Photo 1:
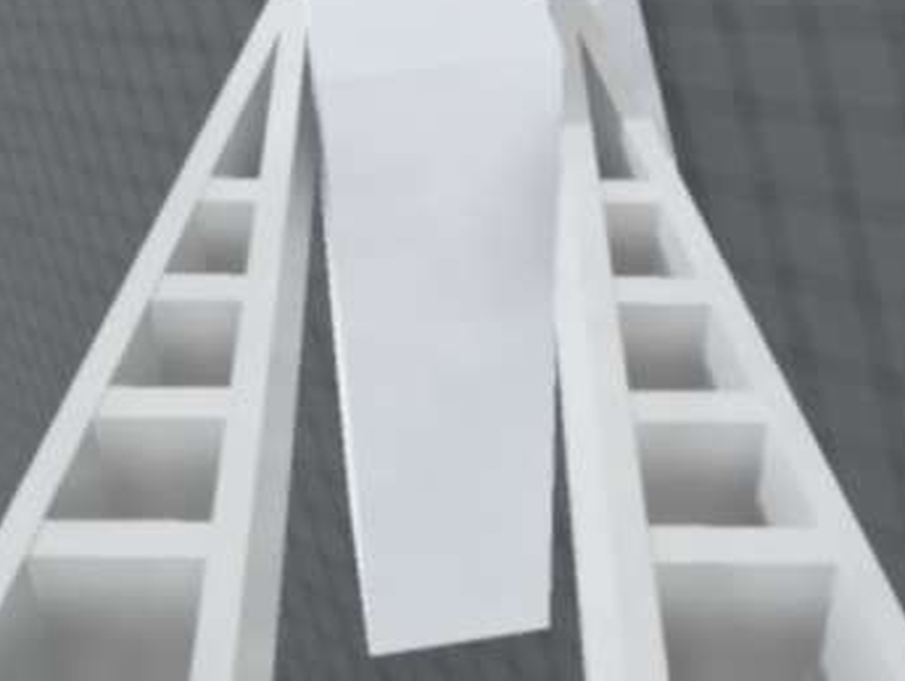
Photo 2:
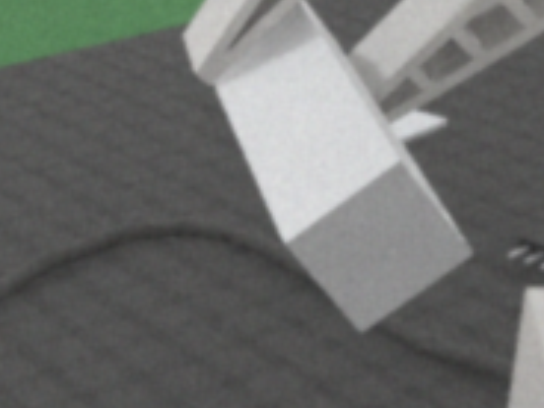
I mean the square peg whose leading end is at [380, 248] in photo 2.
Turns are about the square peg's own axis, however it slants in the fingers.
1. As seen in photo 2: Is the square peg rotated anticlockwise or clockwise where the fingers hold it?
clockwise
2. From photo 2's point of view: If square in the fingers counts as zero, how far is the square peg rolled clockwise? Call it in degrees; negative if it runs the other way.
9.0
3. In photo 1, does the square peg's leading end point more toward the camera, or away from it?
away
